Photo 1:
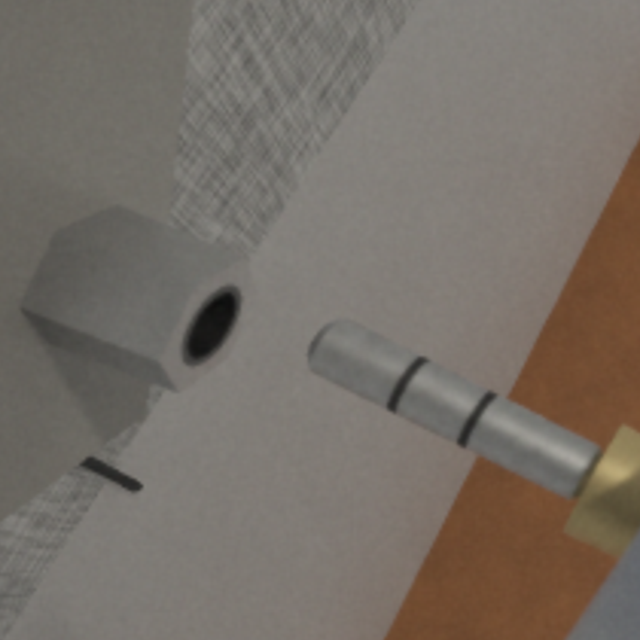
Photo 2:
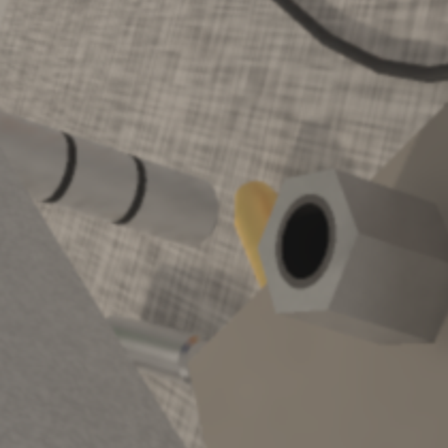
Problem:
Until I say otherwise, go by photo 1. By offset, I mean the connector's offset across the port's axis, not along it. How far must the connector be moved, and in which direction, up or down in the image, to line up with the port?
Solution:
2.6 mm down

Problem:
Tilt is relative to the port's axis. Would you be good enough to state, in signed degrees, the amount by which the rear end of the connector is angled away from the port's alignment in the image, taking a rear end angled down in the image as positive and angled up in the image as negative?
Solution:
+5°

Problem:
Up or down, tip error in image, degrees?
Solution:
Up 5°

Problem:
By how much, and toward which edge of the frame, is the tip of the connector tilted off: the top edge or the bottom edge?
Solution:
5° toward the top edge
